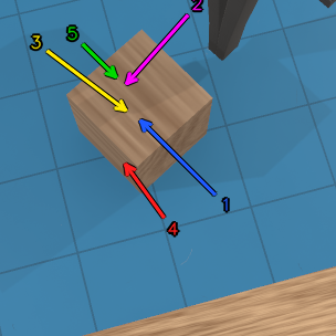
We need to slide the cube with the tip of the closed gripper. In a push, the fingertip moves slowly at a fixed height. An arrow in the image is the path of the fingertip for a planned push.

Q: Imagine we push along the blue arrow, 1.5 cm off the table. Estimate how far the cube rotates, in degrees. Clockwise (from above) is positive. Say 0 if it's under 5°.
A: 0
